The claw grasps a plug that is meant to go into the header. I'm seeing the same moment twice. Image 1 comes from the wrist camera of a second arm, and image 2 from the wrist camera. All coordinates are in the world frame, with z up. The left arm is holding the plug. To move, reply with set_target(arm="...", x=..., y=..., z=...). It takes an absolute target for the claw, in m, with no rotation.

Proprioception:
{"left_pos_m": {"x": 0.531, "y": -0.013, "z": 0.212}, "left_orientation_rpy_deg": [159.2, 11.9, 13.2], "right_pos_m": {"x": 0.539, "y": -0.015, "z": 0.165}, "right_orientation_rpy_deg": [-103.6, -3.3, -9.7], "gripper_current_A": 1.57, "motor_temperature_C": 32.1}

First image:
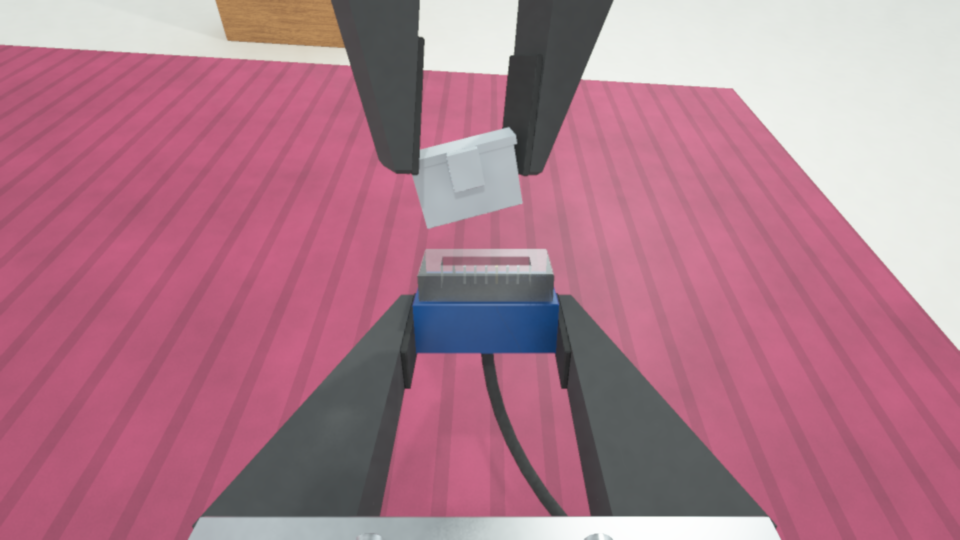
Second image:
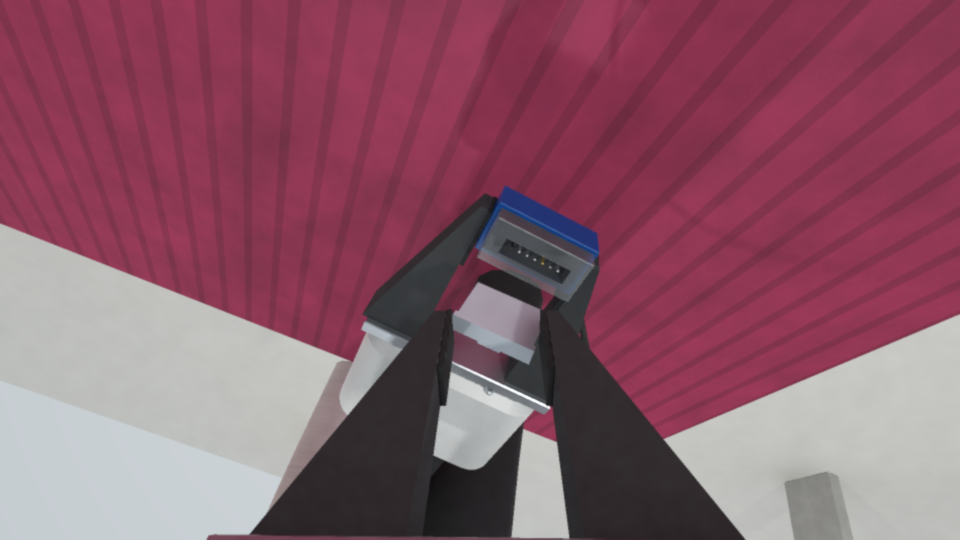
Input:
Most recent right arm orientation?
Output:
[-103.6, -3.3, -9.7]
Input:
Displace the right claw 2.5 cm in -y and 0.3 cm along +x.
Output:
set_target(arm="right", x=0.542, y=-0.040, z=0.165)
